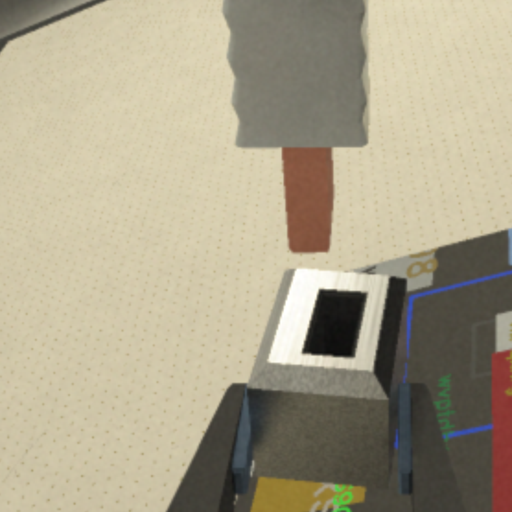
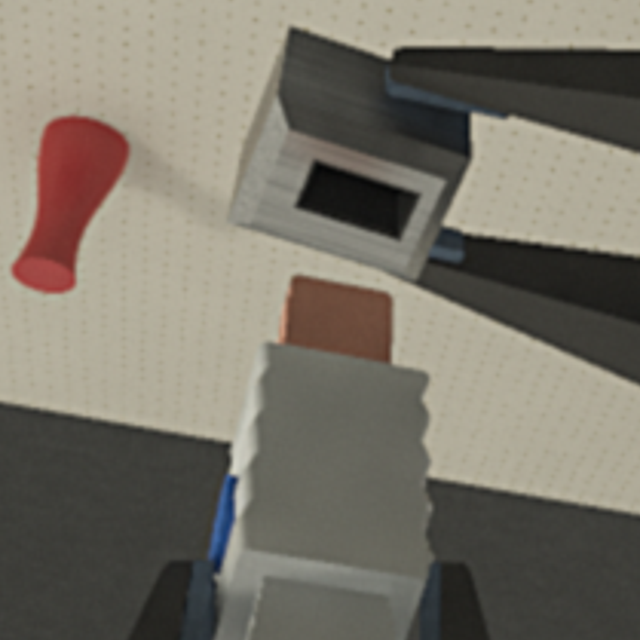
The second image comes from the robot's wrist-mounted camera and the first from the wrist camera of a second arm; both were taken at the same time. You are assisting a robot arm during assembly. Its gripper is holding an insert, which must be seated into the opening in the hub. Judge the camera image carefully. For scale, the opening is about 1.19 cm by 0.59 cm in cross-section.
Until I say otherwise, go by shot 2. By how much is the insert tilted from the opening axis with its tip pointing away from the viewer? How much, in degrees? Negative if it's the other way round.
0
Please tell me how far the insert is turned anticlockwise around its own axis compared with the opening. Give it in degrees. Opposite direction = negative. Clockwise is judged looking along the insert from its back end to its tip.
7
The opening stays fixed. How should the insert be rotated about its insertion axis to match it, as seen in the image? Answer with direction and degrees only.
clockwise 7 degrees
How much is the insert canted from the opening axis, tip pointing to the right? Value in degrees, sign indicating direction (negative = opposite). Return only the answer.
-1
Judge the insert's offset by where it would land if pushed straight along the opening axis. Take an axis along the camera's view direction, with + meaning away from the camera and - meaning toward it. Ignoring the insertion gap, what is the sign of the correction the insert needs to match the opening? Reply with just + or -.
-
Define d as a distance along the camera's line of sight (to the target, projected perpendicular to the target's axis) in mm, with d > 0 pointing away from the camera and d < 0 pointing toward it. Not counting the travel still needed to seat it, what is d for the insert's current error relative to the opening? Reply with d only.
2.5
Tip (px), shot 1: (312, 228)
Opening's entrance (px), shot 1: (335, 321)
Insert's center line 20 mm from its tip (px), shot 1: (305, 97)
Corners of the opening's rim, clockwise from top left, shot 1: (322, 291), (363, 294), (350, 354), (306, 351)
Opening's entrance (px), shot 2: (357, 200)
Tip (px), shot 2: (337, 299)
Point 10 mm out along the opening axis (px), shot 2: (353, 251)
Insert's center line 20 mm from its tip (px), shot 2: (328, 427)
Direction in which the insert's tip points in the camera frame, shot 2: [-0.02, -0.48, 0.88]
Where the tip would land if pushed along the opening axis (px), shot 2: (345, 217)
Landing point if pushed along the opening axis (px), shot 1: (317, 317)
